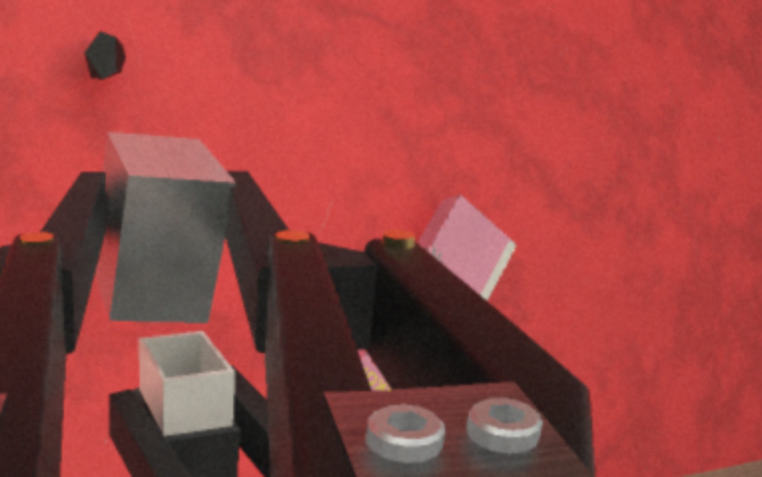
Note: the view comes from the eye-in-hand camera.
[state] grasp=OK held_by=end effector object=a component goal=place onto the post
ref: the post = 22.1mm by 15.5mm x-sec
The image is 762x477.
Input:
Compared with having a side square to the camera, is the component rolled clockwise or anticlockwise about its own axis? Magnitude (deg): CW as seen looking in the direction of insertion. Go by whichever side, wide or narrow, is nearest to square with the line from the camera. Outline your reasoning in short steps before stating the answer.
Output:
Across its leading end, its midline runs from (99, 289) to (192, 292)
Square to the camera, that would run from (99, 283) to (193, 298)
So it's rolled about 15° anticlockwise
Final answer: anticlockwise, 15 deg
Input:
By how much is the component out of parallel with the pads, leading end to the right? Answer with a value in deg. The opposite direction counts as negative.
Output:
-9
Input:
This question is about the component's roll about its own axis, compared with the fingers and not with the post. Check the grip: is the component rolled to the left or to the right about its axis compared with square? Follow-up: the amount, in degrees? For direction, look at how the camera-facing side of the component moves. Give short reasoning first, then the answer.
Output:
Across its leading end, its midline runs from (99, 289) to (192, 292)
Square in the fingers, that would run from (99, 284) to (193, 297)
So it's rolled about 12° to the right
Final answer: right, 12 deg
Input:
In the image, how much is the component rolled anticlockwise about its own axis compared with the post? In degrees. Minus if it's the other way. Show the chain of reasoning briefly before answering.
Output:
Across its leading end, its midline runs from (99, 289) to (192, 292)
Matched to the post, that would run from (99, 290) to (191, 291)
So it's rolled about 2° clockwise
Final answer: -2
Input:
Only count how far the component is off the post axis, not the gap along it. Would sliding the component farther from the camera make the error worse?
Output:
Yes
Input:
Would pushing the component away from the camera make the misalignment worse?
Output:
Yes
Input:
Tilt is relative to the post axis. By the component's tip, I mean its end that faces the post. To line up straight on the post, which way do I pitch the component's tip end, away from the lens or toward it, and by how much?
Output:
Toward the lens, 6°
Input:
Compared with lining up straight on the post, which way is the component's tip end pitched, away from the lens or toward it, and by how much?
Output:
Away from the lens, 6°
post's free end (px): (184, 354)
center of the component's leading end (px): (146, 290)
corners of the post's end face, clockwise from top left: (138, 338), (202, 330), (234, 371), (163, 381)
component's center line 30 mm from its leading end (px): (166, 160)
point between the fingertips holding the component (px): (164, 200)
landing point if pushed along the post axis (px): (147, 347)
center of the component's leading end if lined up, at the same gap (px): (184, 296)
